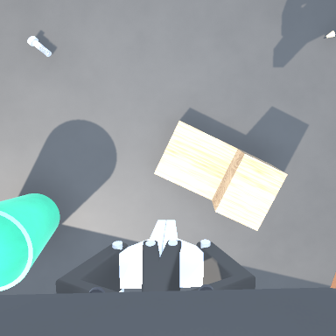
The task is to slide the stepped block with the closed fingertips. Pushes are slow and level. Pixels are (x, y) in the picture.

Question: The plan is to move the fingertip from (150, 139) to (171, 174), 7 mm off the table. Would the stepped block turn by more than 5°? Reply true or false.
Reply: true

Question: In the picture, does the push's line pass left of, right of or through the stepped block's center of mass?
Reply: Left of it

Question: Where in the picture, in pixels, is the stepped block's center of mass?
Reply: (229, 177)
